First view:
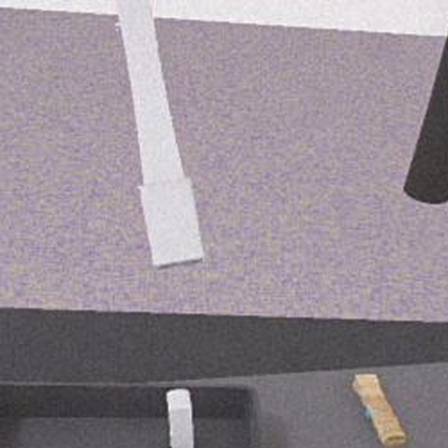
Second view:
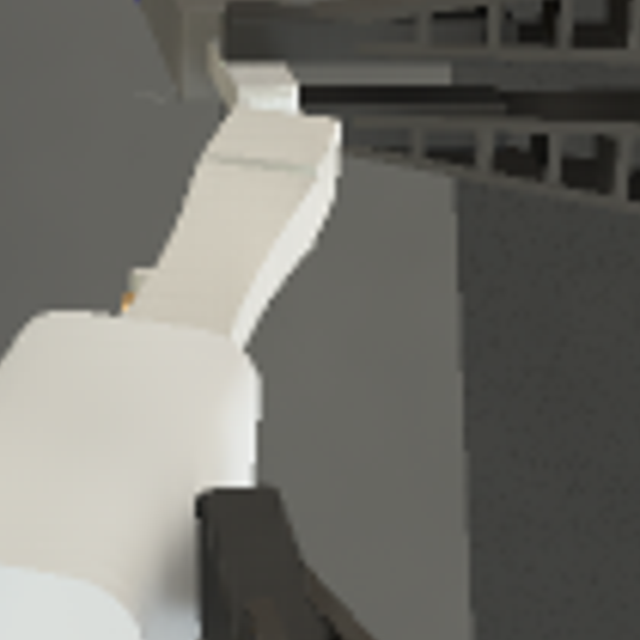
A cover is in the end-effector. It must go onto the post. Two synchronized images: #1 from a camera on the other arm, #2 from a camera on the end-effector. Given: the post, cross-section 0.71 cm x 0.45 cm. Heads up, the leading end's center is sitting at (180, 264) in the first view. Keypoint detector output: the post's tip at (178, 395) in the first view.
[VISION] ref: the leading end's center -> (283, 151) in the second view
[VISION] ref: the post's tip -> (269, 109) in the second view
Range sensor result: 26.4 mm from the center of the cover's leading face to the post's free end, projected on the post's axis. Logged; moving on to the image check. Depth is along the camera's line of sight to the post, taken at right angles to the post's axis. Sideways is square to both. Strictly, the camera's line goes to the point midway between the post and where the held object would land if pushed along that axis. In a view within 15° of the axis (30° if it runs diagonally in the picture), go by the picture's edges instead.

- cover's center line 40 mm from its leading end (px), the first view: (137, 22)
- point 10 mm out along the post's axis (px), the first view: (175, 351)
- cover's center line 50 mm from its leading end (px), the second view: (161, 377)
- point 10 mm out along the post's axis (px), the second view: (282, 130)
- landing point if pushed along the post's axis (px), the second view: (249, 91)
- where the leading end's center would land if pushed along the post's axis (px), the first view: (188, 389)
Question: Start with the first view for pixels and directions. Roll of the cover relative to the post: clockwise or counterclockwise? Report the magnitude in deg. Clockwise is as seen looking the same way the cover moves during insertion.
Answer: clockwise, 5°
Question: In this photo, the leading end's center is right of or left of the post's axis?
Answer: right
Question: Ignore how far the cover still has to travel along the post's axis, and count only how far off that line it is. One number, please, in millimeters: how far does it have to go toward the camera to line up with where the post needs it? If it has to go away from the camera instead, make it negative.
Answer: +2.4 mm
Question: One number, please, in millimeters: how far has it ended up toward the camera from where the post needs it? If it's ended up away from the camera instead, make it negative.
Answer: -2.4 mm
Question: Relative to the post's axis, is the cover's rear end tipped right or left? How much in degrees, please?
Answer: left, 7°
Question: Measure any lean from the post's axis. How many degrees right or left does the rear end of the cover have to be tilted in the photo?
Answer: 7° right.
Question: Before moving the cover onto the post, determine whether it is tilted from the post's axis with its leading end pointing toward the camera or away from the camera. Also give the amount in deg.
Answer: toward, 20°
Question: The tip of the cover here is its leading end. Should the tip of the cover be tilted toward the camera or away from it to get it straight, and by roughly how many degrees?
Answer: Away from the camera, 20°
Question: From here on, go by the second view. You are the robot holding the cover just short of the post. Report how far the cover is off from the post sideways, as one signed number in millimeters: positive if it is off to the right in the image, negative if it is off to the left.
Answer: -1.0 mm
